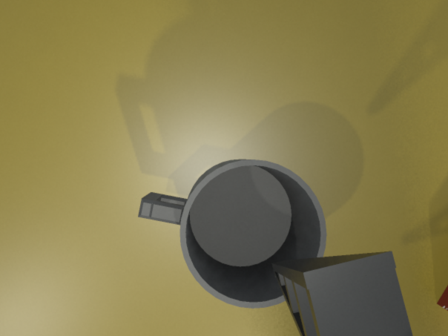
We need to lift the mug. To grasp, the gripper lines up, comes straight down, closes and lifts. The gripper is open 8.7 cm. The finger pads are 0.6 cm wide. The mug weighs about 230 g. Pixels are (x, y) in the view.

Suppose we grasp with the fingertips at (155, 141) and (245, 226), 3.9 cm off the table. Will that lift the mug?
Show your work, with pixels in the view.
Way in: clear.
The fingers overlap it by 4.2 cm from their tips.
Width at the pads: 0.3 cm
Once gripped, the pads press on it head-on.
Weight: about 230 g
Center of mass: (236, 218), 3.7 cm horizontally from the middle of where it's gripped
The pads can hold that.
Answer: Yes.
